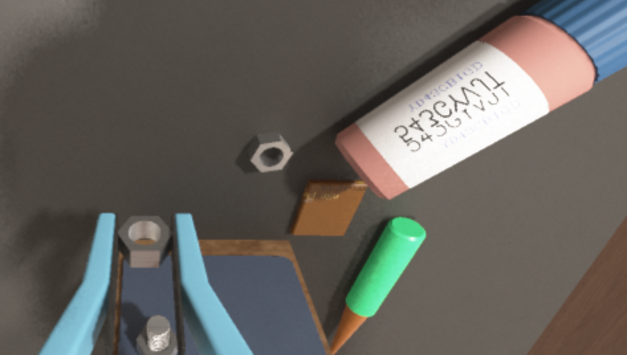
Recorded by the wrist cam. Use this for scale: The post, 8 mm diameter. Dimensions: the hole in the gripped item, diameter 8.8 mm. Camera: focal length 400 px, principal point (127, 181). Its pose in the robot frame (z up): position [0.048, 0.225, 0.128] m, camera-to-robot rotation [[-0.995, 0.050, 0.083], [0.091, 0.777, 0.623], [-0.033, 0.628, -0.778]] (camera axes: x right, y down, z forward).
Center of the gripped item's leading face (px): (144, 249)
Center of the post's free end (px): (158, 325)
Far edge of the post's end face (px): (158, 314)
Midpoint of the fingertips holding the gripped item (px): (144, 227)
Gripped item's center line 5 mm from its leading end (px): (144, 237)
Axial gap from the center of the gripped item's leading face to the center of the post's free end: 3.6 cm
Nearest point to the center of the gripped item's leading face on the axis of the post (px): (160, 251)
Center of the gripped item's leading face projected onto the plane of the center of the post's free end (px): (145, 323)
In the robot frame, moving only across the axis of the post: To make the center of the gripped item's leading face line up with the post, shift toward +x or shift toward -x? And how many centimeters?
0.4 cm -x
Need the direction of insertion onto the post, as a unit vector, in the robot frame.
[0.06, 1.00, 0.00]
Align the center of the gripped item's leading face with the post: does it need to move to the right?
Yes
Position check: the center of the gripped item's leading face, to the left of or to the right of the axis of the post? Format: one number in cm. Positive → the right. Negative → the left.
-0.4
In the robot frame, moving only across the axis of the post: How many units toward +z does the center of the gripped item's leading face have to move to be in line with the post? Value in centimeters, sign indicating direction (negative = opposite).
0.1
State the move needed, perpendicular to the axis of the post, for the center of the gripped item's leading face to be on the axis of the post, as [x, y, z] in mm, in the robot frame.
[-4.3, 0.3, 0.5]
